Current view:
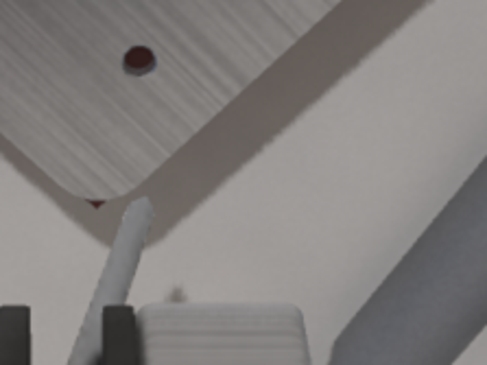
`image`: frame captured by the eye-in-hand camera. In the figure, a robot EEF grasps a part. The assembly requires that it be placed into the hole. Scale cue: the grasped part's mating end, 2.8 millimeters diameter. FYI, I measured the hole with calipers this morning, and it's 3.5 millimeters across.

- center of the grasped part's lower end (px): (145, 198)
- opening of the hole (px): (139, 61)
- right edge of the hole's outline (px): (155, 59)
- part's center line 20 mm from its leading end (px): (115, 281)
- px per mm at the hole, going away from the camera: 8.7
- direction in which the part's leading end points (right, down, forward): [0.17, -0.45, 0.87]
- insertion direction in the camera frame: [0.00, -0.52, 0.85]
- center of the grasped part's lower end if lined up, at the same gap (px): (150, 153)
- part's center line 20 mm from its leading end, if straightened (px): (156, 297)
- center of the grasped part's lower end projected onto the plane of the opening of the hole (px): (135, 101)

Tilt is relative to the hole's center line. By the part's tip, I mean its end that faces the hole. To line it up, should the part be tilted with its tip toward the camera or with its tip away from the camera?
Tilt it 5.2° with its tip toward the camera.

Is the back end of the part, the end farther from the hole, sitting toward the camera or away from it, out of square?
Toward the camera

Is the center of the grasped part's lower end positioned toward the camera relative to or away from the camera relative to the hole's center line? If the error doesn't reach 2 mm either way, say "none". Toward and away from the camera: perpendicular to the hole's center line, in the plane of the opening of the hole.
away

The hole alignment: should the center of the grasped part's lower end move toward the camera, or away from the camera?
toward
